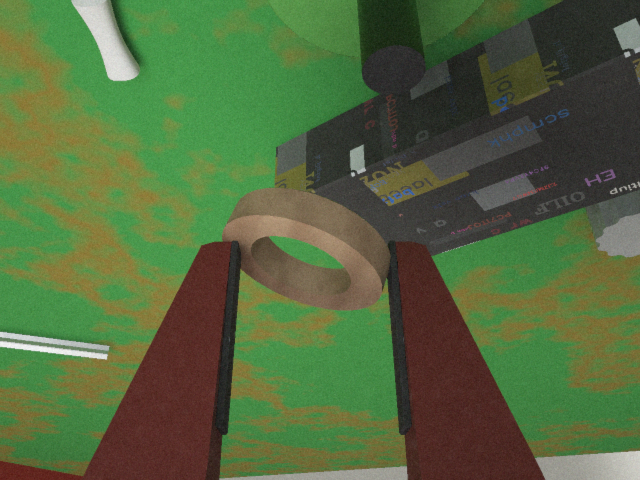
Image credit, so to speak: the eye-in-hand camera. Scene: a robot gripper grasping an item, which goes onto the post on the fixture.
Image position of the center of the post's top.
[393, 71]
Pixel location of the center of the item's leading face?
[311, 239]
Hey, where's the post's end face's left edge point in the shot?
[361, 73]
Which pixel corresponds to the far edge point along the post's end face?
[392, 94]
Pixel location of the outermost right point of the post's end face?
[425, 68]
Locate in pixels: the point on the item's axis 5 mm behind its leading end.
[300, 267]
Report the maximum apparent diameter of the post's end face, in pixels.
64 px
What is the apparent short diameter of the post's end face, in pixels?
48 px
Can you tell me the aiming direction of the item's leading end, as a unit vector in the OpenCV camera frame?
[0.33, -0.80, 0.49]
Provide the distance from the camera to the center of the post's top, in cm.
10.4 cm
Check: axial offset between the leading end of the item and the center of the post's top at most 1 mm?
no
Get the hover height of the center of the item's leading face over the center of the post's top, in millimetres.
33.3 mm
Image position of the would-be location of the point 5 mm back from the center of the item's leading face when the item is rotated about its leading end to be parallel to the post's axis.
[311, 269]
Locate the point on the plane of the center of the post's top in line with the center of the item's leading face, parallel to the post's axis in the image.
[311, 84]
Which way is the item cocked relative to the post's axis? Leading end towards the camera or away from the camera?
away
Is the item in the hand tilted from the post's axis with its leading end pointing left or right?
right
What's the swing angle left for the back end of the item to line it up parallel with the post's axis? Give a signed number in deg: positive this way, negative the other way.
-19
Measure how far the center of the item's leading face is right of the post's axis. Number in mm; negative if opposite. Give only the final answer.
-14.8
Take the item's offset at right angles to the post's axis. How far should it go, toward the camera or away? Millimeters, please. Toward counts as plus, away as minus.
+1.6 mm
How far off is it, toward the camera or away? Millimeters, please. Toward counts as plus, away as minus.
-1.6 mm
